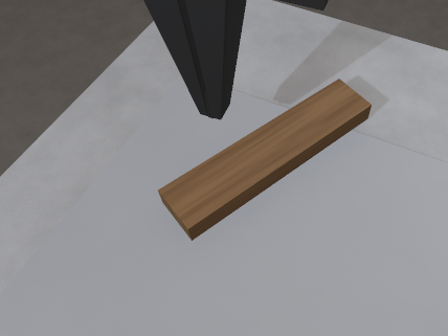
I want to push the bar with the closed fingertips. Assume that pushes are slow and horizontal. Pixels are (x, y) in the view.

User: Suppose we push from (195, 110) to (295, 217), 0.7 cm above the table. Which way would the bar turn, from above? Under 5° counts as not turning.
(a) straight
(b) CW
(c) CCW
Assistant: c
